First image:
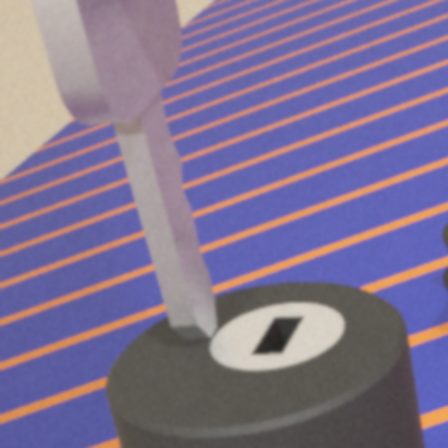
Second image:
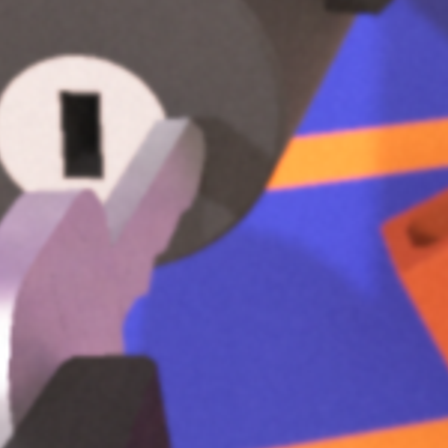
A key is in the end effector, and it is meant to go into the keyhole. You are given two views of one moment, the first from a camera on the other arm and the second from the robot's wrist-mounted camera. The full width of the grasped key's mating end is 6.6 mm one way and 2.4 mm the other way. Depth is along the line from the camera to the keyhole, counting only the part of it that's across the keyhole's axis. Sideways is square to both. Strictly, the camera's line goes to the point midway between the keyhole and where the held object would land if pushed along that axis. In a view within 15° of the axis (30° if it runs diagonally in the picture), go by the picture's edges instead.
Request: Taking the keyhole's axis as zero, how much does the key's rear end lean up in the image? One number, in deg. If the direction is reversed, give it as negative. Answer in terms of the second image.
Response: +1
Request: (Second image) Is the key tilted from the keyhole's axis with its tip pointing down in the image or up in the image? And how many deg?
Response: Down, 1°
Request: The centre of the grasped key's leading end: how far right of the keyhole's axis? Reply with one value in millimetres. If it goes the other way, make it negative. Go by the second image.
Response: +7.6
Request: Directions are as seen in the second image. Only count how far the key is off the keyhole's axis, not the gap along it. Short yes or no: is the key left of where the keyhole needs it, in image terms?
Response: No
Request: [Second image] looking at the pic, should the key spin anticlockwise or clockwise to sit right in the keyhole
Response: clockwise
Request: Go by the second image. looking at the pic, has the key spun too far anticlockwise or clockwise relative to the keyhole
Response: anticlockwise
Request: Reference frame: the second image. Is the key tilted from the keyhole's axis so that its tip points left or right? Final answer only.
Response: Left
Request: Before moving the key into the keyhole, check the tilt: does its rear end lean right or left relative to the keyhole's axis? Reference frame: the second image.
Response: Right
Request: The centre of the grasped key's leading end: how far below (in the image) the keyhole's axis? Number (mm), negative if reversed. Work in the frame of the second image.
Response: +0.8
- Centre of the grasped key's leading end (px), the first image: (201, 333)
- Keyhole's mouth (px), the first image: (278, 335)
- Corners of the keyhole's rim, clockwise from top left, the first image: (274, 317), (304, 316), (282, 354), (250, 355)
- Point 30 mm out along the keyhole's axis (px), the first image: (220, 52)
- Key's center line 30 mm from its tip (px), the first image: (124, 51)
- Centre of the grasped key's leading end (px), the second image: (187, 143)
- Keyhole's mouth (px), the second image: (82, 135)
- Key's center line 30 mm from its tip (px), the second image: (71, 342)
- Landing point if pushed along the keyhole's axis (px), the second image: (187, 142)
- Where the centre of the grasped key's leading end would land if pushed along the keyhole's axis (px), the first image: (201, 335)
